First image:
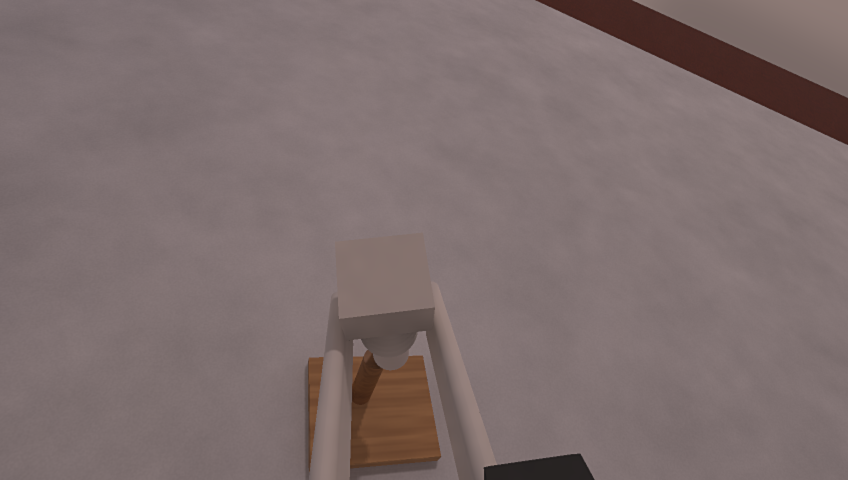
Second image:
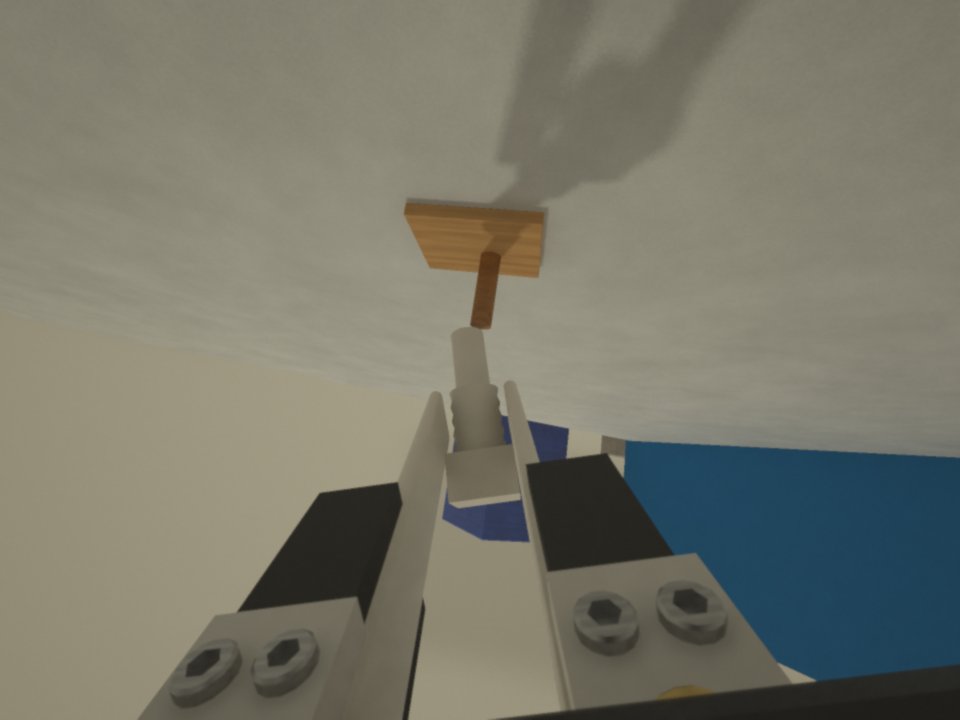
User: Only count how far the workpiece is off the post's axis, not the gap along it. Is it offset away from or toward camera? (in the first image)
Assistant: Away

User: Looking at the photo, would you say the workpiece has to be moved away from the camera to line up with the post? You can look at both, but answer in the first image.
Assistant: No

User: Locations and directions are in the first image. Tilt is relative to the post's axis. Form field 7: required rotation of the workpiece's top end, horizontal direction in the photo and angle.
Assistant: Right, 9°

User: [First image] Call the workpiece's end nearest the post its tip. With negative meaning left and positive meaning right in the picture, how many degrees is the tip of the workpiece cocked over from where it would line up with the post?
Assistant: 9°

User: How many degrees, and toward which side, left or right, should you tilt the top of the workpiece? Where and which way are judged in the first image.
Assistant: 9 degrees, right

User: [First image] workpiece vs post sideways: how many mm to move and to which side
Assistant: 4.1 mm, left

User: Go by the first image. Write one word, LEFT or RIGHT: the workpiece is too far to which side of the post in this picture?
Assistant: RIGHT

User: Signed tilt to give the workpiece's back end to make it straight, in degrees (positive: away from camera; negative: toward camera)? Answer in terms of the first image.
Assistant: +17°
